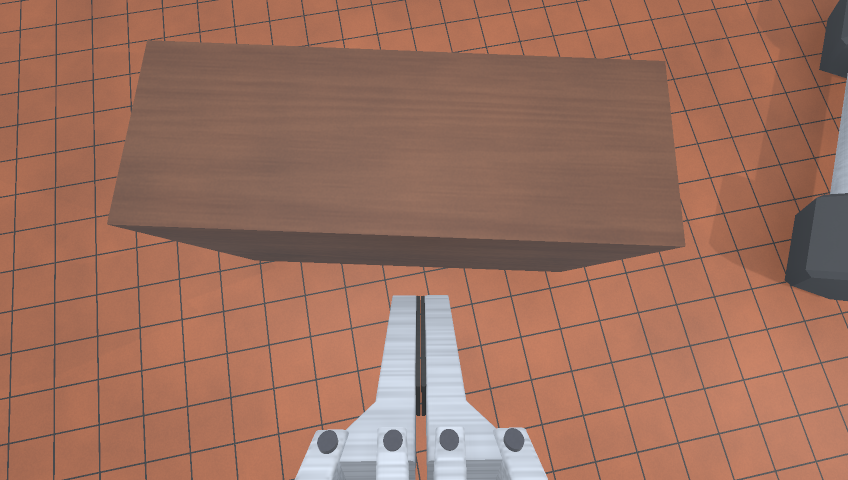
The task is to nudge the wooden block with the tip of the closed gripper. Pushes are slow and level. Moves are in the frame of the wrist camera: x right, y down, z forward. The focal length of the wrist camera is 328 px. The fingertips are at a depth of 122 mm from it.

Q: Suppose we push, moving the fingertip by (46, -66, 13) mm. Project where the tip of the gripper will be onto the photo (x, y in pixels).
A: (533, 143)

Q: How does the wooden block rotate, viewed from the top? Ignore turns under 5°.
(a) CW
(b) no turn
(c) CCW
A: c

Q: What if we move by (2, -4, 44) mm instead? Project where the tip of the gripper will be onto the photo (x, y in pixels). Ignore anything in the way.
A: (425, 284)

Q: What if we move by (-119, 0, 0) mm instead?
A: (102, 311)

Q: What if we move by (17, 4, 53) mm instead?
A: (453, 297)

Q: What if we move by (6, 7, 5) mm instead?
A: (435, 326)

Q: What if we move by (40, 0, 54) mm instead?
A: (496, 289)
